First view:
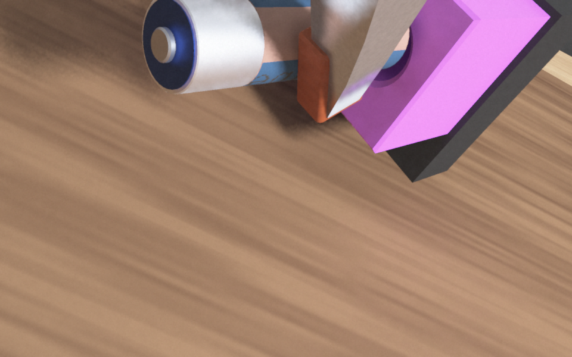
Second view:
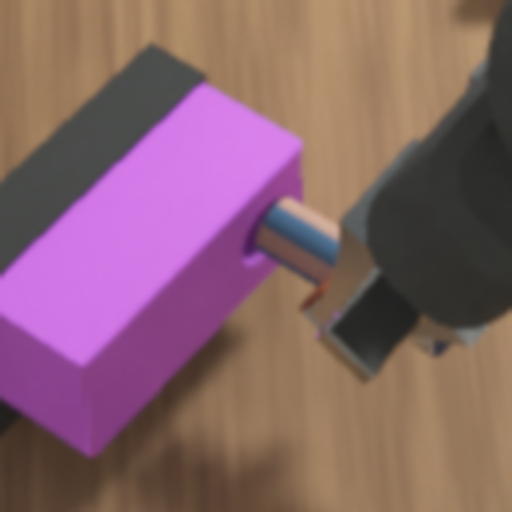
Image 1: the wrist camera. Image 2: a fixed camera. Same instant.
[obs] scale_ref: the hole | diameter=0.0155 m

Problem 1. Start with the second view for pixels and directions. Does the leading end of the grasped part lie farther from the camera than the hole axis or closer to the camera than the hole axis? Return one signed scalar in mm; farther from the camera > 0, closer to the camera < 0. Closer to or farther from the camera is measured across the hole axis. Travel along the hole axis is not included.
-3
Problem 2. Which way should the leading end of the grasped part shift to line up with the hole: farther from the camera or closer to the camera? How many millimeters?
farther, 3 mm
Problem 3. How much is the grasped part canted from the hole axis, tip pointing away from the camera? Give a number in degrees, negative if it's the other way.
0
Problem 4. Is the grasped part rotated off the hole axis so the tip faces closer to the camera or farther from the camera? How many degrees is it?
0 degrees
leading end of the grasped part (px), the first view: [380, 32]
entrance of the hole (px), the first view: [375, 43]
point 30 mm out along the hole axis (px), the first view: [268, 51]
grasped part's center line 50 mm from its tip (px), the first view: [167, 44]
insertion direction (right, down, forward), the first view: [0.71, -0.19, 0.67]
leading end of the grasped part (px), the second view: [274, 224]
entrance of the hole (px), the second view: [266, 231]
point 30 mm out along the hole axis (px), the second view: [369, 294]
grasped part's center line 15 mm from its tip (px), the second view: [326, 256]
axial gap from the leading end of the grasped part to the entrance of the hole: 2 mm
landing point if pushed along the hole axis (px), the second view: [267, 220]
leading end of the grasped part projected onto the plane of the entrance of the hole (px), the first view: [386, 32]
